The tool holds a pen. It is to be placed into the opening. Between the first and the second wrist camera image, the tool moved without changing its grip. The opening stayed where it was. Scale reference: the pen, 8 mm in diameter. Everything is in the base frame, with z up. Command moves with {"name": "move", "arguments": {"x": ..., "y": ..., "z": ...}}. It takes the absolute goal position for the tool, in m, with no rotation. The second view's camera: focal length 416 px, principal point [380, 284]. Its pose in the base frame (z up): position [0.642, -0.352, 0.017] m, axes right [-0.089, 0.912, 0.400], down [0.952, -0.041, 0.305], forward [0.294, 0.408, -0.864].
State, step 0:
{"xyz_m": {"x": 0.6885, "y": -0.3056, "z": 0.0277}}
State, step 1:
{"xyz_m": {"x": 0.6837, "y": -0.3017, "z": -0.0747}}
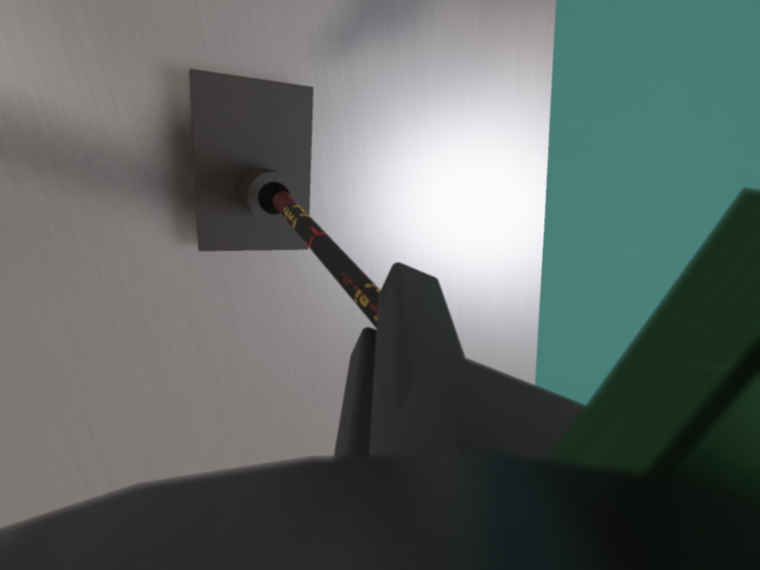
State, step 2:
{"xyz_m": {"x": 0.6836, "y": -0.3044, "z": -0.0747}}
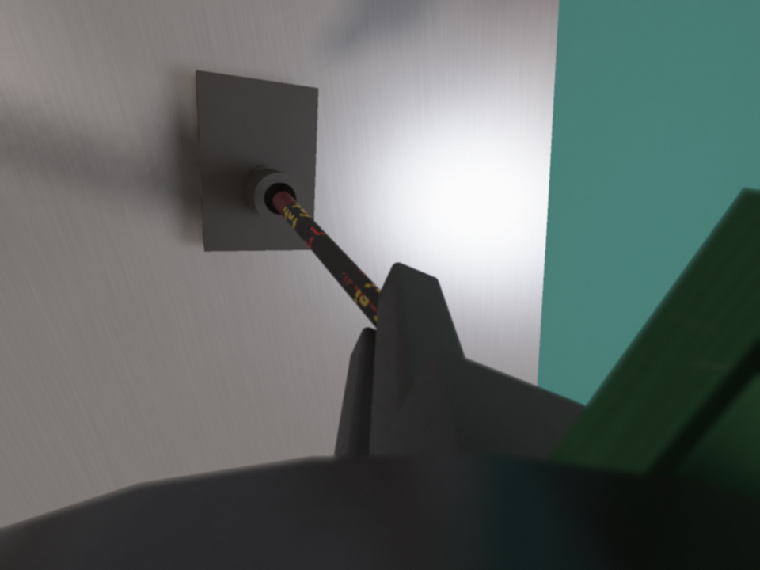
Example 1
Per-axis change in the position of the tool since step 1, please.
{"x": -0.0001, "y": -0.0027, "z": 0.0000}

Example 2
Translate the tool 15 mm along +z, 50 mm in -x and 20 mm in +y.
{"name": "move", "arguments": {"x": 0.6336, "y": -0.2844, "z": -0.0597}}
